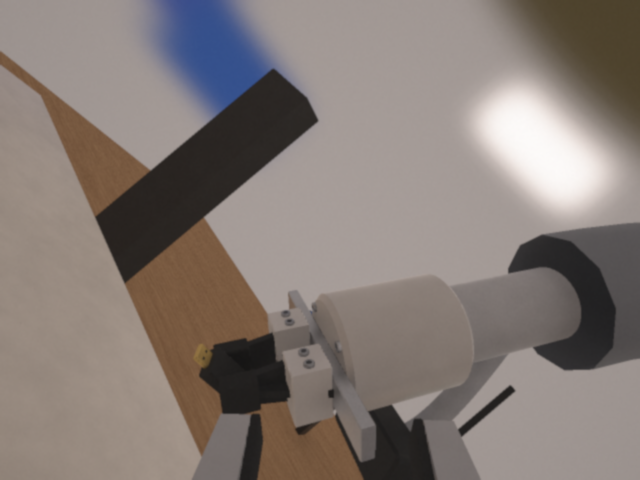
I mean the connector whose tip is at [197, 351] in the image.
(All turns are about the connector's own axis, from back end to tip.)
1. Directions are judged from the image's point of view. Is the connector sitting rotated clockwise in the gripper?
Yes
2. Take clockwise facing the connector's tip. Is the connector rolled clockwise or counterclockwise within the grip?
Clockwise
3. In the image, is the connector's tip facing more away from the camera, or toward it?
Toward
